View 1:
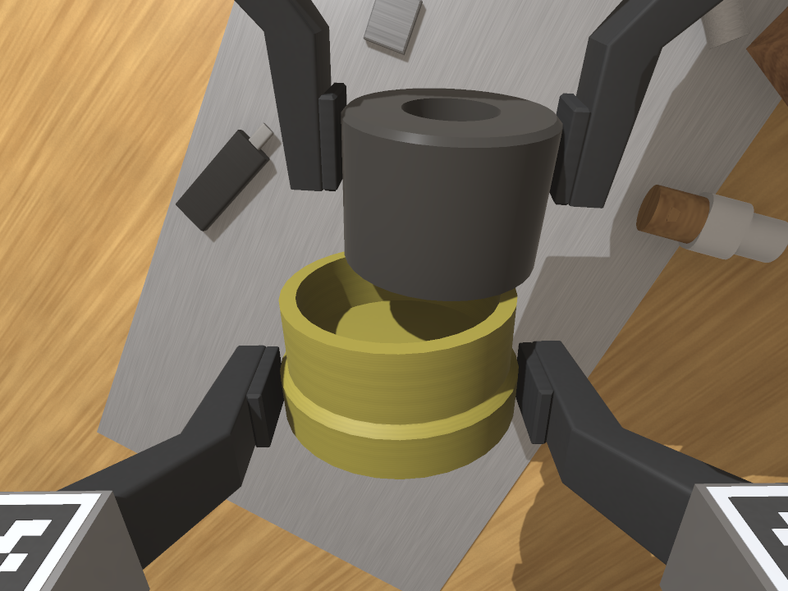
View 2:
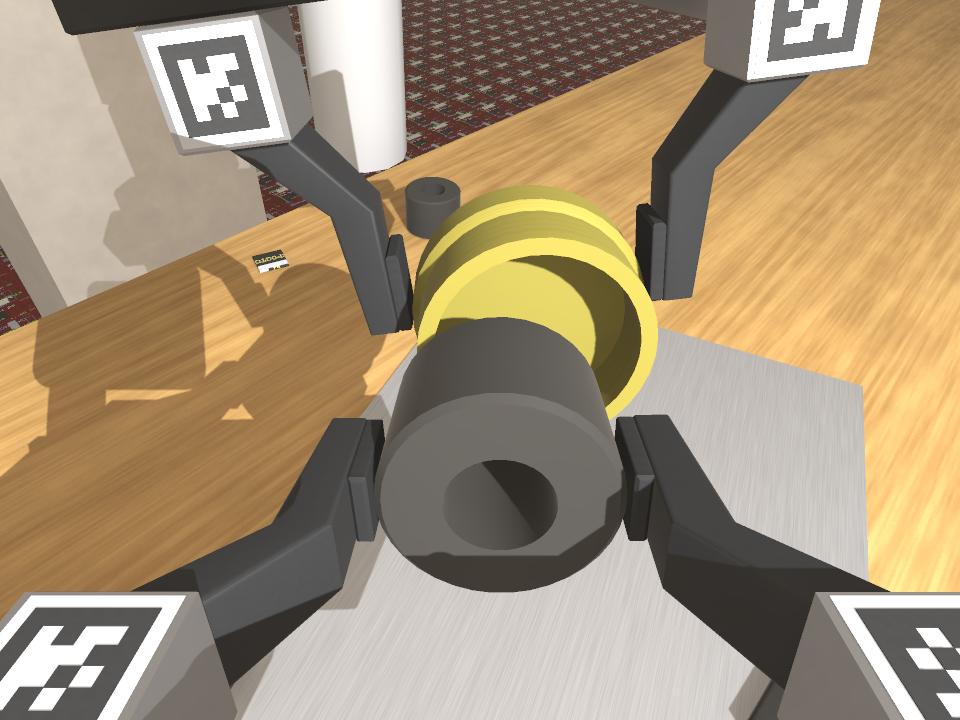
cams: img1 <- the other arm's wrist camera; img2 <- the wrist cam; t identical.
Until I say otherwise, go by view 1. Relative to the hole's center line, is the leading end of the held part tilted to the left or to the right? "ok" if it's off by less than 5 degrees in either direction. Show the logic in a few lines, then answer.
Leading end at (438, 249)
20 mm back along its center line: (448, 140)
If it were straight, that would be at (441, 137)
The difference has a component of 6.6 px to the right
At about 6.12 px/mm, that's 6.6 / 6.12 = 1.1 mm
Its tail end leans asin(1.1 / 20) = 3° that way, so its leading end points to the left
Final answer: ok
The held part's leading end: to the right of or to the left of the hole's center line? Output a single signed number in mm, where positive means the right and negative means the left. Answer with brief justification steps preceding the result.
Leading end at (438, 249), hole at (397, 288)
Gap along the axis ≈ 3.6 mm
Pushed straight in, it lands at (437, 267)
Its miss has a component of 40.2 px to the right
Scale that way ≈ 5.56 px/mm
Offset = 40.2 / 5.56 = 7.2 mm
Final answer: 7.2
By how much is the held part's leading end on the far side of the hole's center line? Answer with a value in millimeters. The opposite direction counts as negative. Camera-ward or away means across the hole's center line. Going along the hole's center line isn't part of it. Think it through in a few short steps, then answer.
View 1: leading end at (438, 249), hole at (397, 288)
View 2: leading end at (498, 410), hole at (537, 352)
Let g be the gap along the axis, d the offset away from view 1's camera, and s the offset to the right in view 1
s ≈ 7.2 mm
In view 1 it looks 7.0 mm out along the axis: 0.89 g + 0.45 d - 0.02 s = 7.0
In view 2 it looks 8.1 mm out along the axis: 0.53 g + 0.83 d - 0.15 s = 8.1
Solving: g = 3.6 mm, d = 8.8 mm
Final answer: 8.8
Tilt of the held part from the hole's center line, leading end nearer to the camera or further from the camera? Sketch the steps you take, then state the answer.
Leading end at (438, 249)
20 mm back along its center line: (448, 140)
If it were straight, that would be at (441, 137)
The difference has a component of 2.1 px nearer to the camera
At about 1.19 px/mm, that's 2.1 / 1.19 = 1.8 mm
Its tail end leans asin(1.8 / 20) = 5° that way, so its leading end points further from the camera
Final answer: Further
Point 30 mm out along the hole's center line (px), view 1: (394, 103)
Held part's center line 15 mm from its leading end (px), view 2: (499, 462)
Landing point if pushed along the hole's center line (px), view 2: (497, 397)
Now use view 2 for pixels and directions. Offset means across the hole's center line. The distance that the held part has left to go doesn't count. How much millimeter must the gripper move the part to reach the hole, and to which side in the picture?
8.1 mm to the right
